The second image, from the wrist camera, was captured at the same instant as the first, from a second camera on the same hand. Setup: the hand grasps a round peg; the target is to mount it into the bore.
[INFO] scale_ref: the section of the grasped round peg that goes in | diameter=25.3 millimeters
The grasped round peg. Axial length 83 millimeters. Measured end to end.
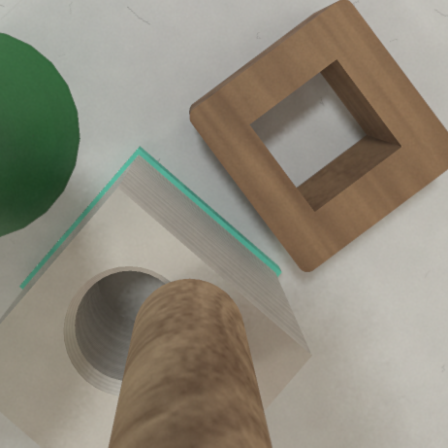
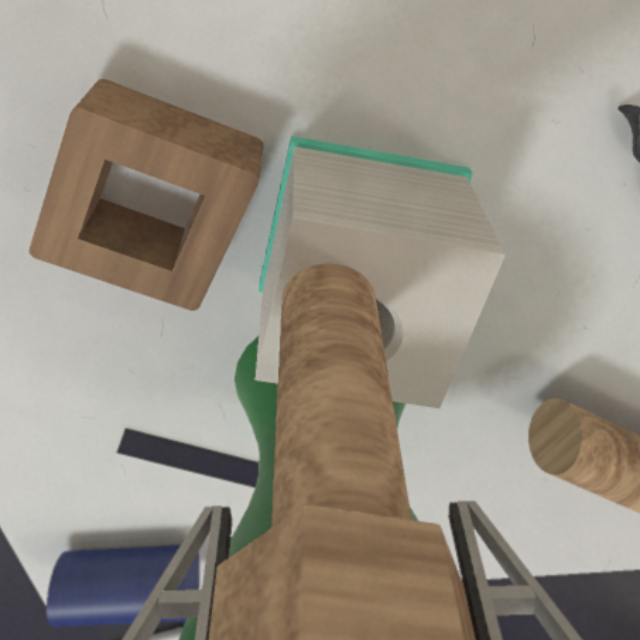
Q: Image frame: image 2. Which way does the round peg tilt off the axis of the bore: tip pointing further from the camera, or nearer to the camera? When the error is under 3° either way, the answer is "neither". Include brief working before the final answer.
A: Tip at (328, 301)
50 mm back along its center line: (339, 488)
If it were straight, that would be at (339, 490)
The difference has a component of 1.1 px nearer to the camera
At about 3.37 px/mm, that's 1.1 / 3.37 = 0.3 mm
Its tail end leans asin(0.3 / 50) = 0° that way
Answer: neither
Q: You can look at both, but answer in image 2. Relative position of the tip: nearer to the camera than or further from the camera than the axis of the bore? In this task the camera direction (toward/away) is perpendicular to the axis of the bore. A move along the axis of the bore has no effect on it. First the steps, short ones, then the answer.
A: Image 2: tip at (328, 301), bore at (350, 334)
Image 1: tip at (189, 334), bore at (128, 331)
Let g be the gap along the axis, d the offset away from image 2's camera, and s the offset to the right in image 2
s ≈ -5.2 mm
In image 2 it looks -8.7 mm out along the axis: 0.72 g + 0.69 d + 0.01 s = -8.7
In image 1 it looks 13.4 mm across the axis (right is positive): -0.98 d - 0.2 s = 13.4
Solving: g = 0.1 mm, d = -12.6 mm
Answer: Nearer
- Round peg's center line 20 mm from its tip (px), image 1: (189, 409)
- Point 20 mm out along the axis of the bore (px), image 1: (111, 404)
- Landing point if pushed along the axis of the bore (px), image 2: (328, 300)
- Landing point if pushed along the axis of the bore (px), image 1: (189, 333)
